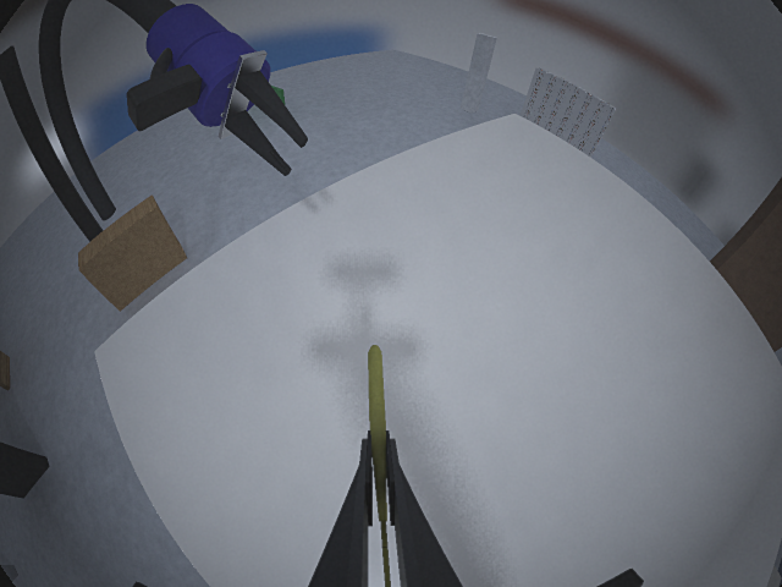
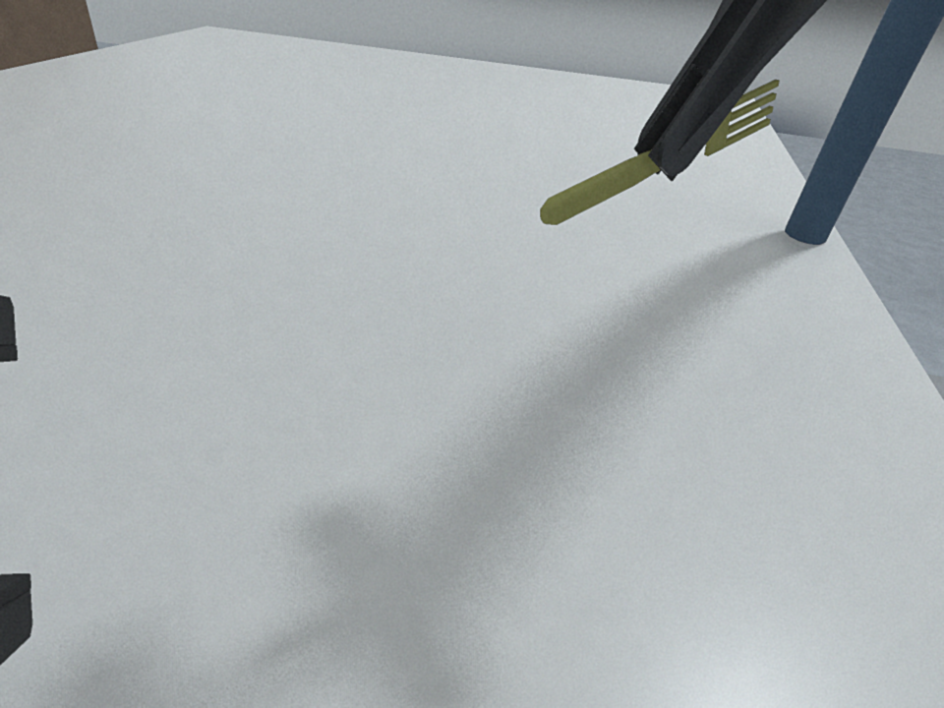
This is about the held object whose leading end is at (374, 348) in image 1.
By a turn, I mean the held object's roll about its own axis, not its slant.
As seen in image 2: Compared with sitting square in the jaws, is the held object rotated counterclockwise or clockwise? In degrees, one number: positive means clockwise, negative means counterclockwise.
0
